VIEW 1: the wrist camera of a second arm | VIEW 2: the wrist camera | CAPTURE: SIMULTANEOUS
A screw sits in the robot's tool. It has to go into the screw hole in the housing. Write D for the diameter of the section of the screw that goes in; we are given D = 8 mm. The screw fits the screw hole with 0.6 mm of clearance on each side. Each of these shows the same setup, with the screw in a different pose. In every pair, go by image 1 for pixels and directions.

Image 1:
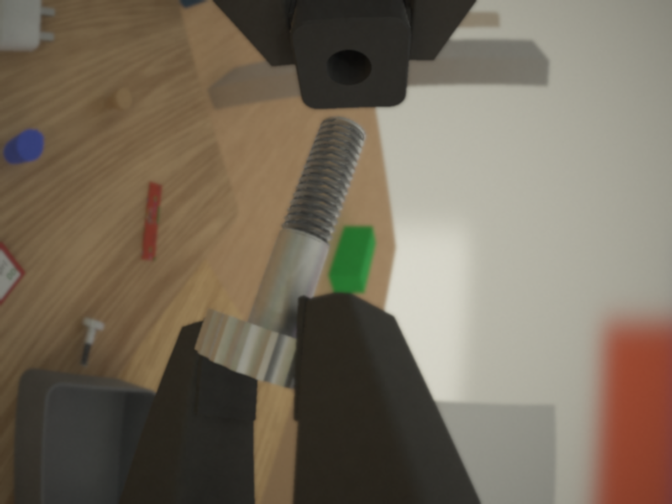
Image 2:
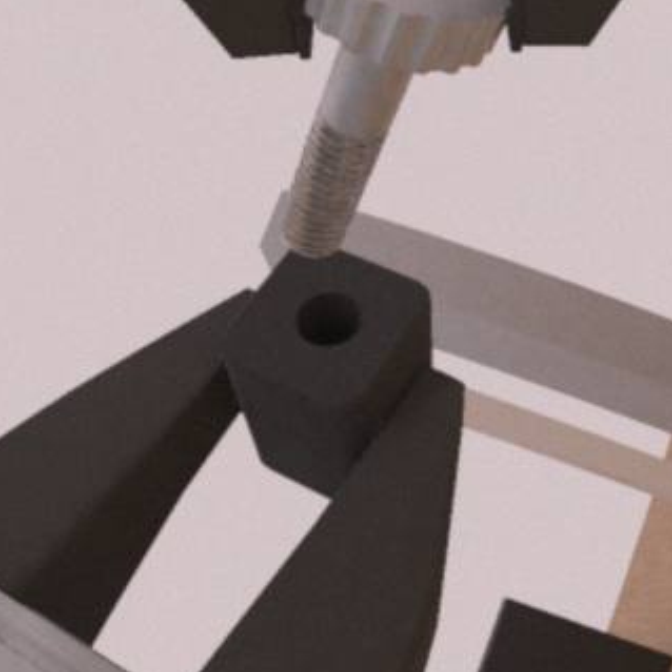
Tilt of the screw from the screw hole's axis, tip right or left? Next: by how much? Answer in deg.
right, 17°
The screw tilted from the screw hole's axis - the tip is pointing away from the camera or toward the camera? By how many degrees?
toward, 11°
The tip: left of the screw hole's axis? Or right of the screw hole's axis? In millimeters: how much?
left, 1.0 mm

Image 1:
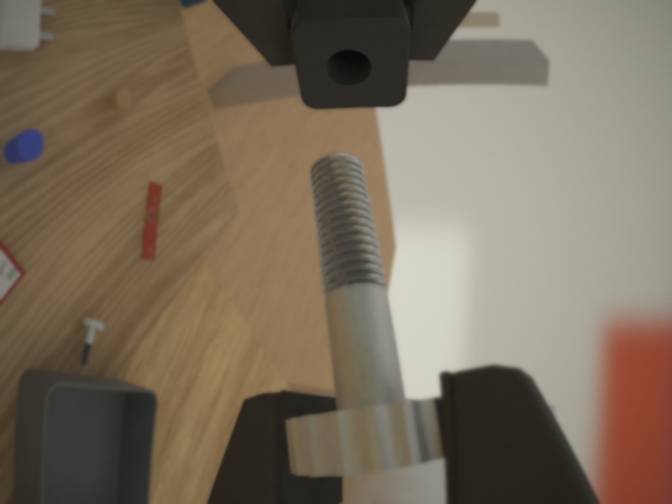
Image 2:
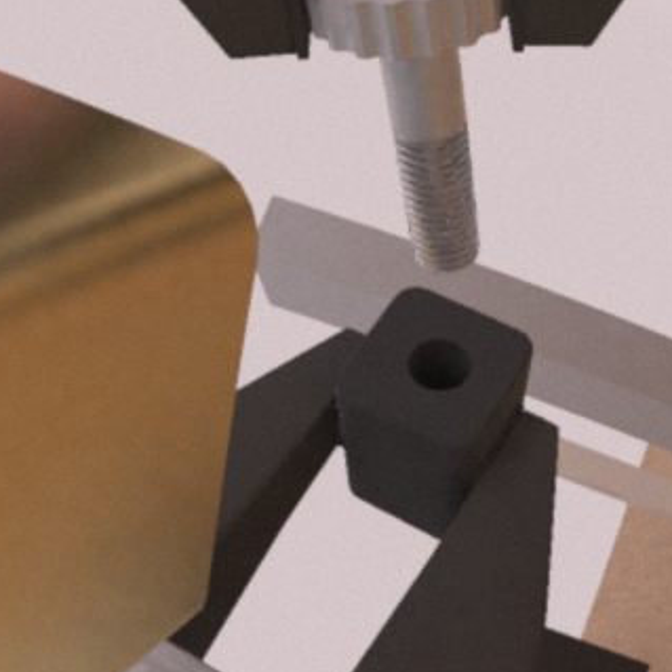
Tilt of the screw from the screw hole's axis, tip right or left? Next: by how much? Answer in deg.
left, 7°
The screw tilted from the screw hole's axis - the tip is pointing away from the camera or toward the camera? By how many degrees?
away, 1°
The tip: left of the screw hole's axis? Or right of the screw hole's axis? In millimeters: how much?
left, 2.1 mm

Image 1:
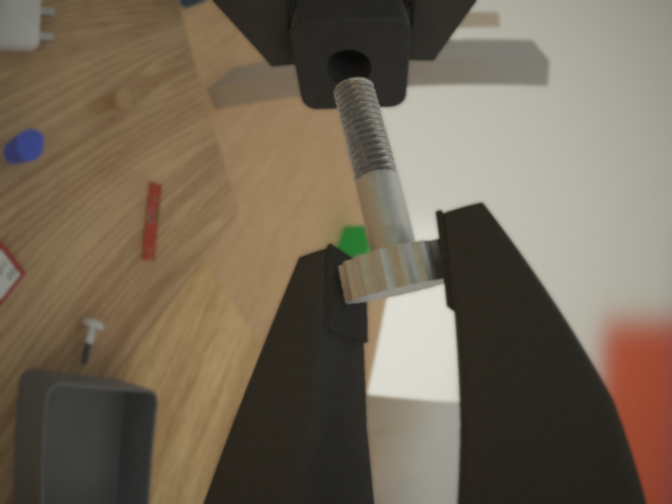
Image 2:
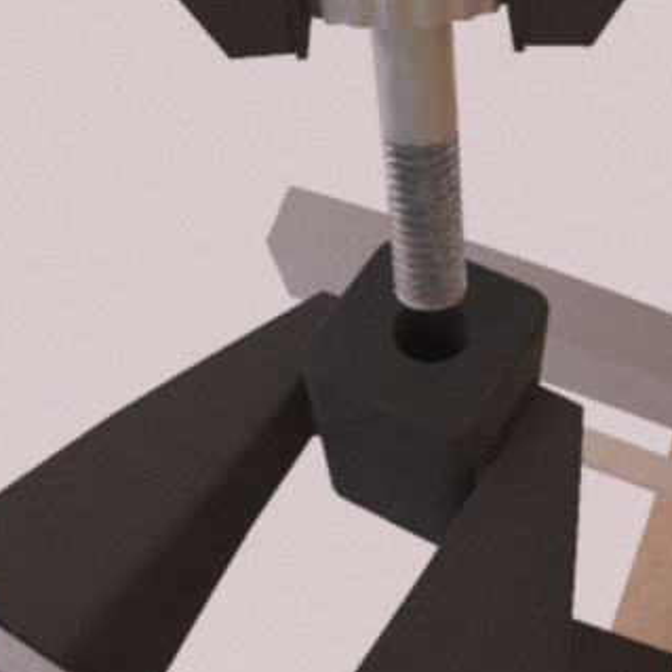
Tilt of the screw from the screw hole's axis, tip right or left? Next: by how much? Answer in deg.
left, 11°
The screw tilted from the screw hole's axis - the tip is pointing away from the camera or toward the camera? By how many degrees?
toward, 15°
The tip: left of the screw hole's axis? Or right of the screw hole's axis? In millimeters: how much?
right, 0.8 mm
